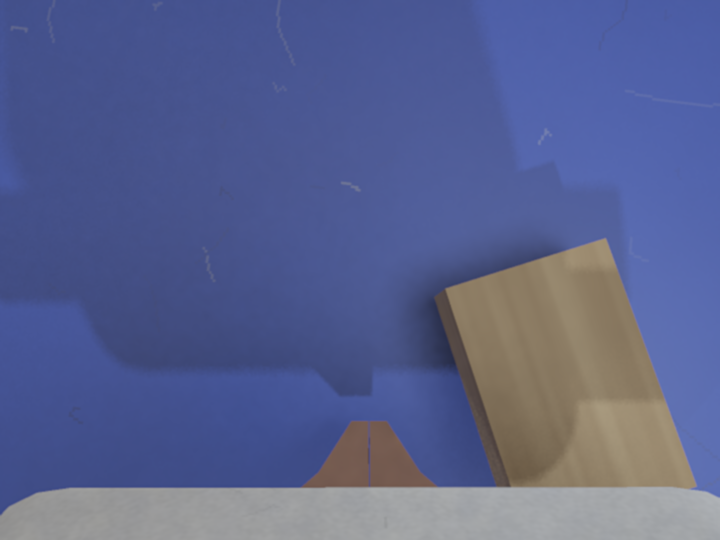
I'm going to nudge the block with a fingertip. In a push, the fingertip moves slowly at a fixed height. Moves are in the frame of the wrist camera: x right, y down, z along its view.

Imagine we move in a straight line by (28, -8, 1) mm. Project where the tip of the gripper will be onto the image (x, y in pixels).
(513, 401)

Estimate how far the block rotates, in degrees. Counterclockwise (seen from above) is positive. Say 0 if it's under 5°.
0
